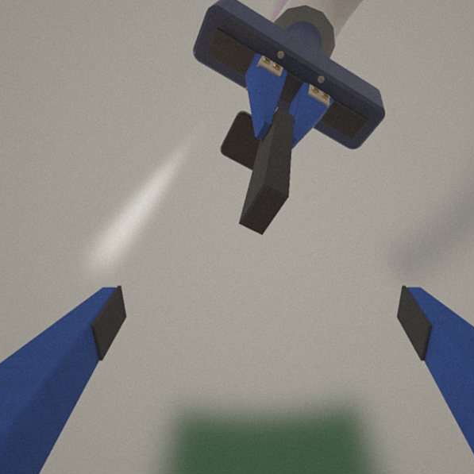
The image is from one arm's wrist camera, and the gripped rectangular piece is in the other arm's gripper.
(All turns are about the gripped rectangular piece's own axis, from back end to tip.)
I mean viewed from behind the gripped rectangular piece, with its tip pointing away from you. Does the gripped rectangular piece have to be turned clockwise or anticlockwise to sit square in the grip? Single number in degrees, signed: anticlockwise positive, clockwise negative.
0
